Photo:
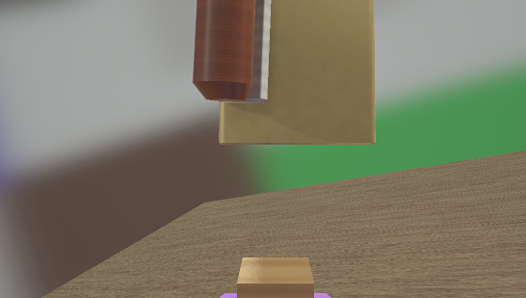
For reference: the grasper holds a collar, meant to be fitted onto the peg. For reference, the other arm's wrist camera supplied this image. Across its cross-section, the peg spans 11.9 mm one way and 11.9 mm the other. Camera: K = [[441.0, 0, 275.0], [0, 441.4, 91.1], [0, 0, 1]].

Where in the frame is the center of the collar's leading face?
(293, 139)
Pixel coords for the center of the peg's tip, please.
(275, 269)
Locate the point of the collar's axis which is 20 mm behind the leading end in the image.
(293, 22)
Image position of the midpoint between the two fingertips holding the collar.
(286, 108)
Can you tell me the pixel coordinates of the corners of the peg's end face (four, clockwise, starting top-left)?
(242, 257), (308, 257), (314, 283), (236, 283)
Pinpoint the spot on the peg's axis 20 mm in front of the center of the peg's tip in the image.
(275, 149)
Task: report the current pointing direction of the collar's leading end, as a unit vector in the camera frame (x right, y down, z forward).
[0.00, 1.00, -0.04]
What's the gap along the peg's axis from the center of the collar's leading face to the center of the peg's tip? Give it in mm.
21.7 mm
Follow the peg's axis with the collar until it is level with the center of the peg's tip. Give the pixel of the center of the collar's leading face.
(293, 269)
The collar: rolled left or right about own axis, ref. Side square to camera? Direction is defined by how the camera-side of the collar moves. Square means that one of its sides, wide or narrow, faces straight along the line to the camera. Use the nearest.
Right
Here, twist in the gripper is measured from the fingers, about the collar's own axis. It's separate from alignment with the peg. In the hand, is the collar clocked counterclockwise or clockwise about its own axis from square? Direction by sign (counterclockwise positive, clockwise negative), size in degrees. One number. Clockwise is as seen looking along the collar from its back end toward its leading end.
26
